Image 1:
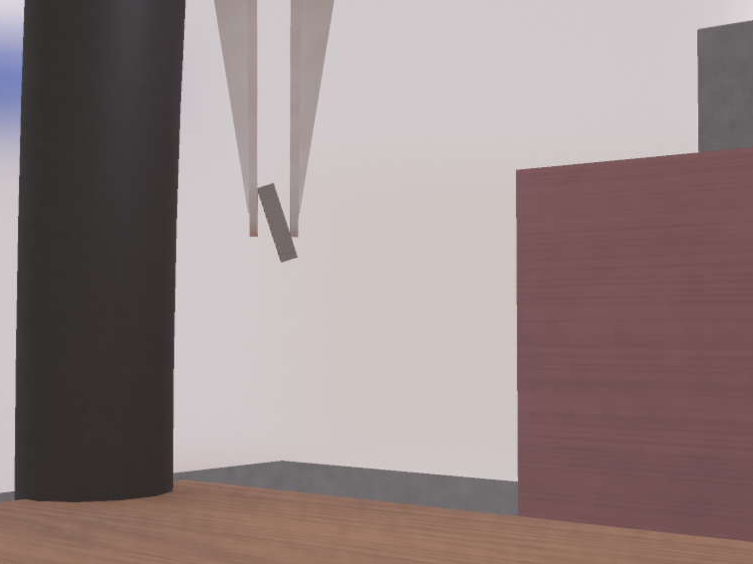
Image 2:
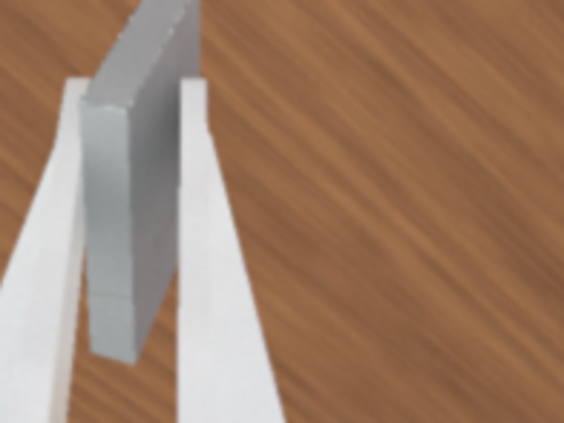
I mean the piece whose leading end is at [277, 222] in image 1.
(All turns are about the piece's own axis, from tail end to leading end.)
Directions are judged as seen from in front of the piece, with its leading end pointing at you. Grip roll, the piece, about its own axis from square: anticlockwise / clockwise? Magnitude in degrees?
anticlockwise, 18.0°

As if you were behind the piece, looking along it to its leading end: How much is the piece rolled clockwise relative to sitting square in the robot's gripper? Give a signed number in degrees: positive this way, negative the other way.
18.0

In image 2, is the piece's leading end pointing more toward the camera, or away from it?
away

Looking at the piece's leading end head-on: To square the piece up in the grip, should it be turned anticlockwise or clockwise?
clockwise
